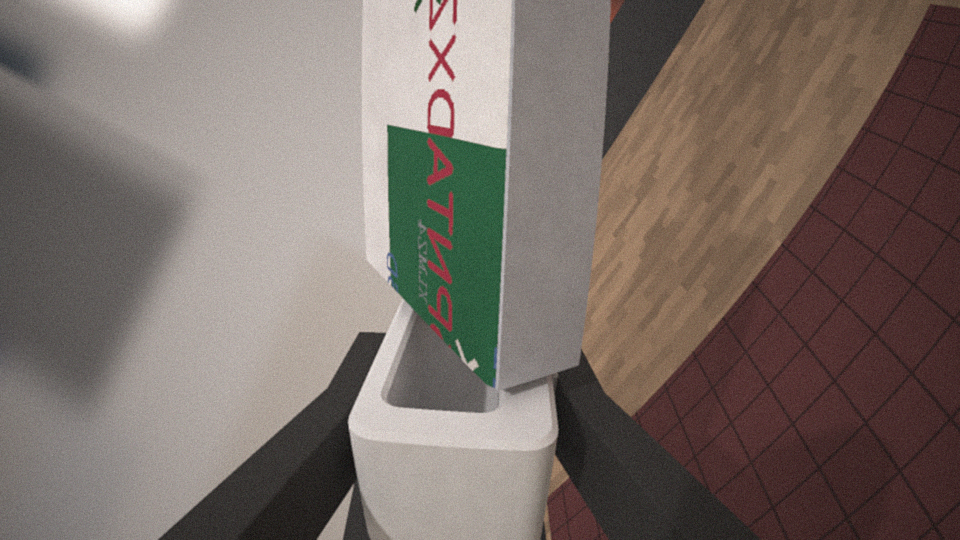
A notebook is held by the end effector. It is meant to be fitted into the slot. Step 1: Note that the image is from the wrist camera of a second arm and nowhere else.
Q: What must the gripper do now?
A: Twist the notebook 32.2 degrees clockwise, as seen from its tail end. Move the notebook 3.0 mm right. Then push it straight in.
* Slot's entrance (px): [460, 310]
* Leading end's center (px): [448, 299]
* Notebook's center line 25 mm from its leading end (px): [449, 205]
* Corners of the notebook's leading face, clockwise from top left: [364, 256], [424, 247], [582, 363], [493, 392]
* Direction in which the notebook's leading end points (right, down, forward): [-0.03, 0.93, 0.36]
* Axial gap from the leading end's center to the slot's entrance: 3.0 mm
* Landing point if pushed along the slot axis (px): [448, 309]
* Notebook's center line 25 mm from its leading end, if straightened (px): [449, 206]
